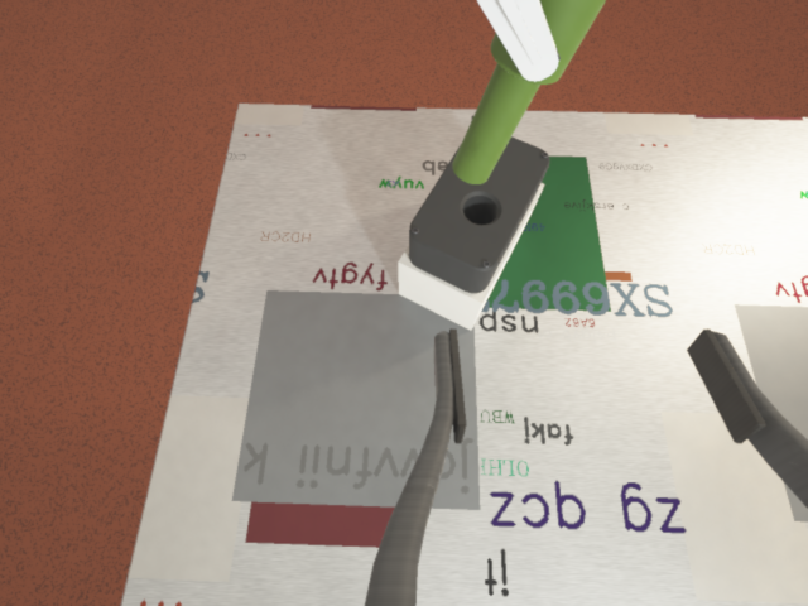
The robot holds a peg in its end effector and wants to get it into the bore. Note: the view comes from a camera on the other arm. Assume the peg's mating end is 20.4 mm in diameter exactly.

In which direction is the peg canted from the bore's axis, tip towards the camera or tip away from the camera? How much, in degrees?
Towards, 11.0°

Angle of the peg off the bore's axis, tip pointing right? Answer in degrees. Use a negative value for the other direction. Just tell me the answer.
-11.4

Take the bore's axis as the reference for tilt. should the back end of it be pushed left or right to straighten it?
left

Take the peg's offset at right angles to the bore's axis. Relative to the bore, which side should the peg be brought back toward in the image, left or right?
Right

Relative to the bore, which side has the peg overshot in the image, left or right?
Left

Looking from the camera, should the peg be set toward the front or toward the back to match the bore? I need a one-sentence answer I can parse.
It should be set toward the back.
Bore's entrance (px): (480,208)
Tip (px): (470,170)
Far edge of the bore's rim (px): (484,194)
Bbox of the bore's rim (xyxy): [463, 193, 498, 223]
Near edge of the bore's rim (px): (477,222)
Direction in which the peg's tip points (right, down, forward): [-0.24, 0.49, 0.84]
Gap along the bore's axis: 39 mm
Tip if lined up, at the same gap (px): (492,166)
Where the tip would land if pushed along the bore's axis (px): (461,211)
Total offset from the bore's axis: 12 mm
